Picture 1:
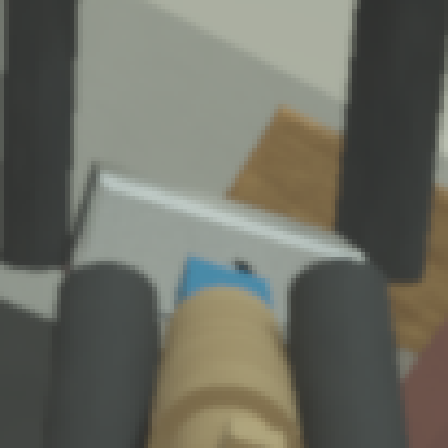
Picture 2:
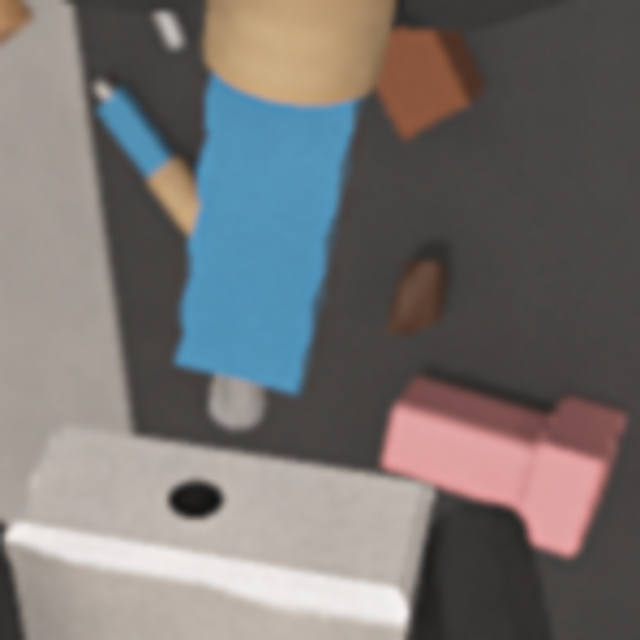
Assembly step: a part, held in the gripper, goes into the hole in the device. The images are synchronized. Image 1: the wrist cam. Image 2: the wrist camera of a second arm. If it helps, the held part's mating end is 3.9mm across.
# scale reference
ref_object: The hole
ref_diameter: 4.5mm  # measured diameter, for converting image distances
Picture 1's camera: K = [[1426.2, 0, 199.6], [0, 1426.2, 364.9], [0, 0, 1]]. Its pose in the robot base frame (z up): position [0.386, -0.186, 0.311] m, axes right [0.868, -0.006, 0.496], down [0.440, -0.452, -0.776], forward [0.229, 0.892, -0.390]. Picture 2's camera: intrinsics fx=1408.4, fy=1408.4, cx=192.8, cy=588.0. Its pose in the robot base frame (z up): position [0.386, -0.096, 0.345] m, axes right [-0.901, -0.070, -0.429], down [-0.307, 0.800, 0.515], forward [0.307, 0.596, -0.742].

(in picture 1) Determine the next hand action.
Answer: Tilt the part's rear end 7 degrees right, pivoting on its tip. Move the part 3 mm right and 3 mm down in the image. Then slide it straight in.
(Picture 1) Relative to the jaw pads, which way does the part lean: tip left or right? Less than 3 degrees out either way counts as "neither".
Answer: neither
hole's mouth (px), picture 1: x=235, y=279
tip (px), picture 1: x=222, y=277
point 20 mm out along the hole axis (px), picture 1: x=263, y=319
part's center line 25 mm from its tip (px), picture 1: x=223, y=336
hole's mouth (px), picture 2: x=195, y=499
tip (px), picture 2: x=235, y=411
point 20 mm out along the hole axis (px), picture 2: x=188, y=300
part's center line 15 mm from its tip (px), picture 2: x=263, y=239
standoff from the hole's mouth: 12 mm
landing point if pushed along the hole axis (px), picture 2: x=236, y=520
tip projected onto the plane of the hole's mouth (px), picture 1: x=208, y=257
